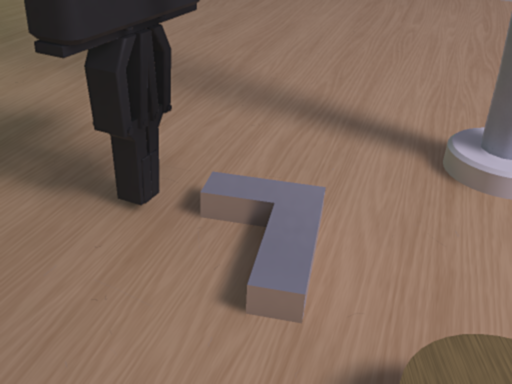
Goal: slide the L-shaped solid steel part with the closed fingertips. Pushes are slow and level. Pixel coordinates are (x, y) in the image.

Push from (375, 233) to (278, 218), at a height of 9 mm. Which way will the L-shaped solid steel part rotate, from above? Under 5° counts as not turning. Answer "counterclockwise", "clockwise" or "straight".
counterclockwise
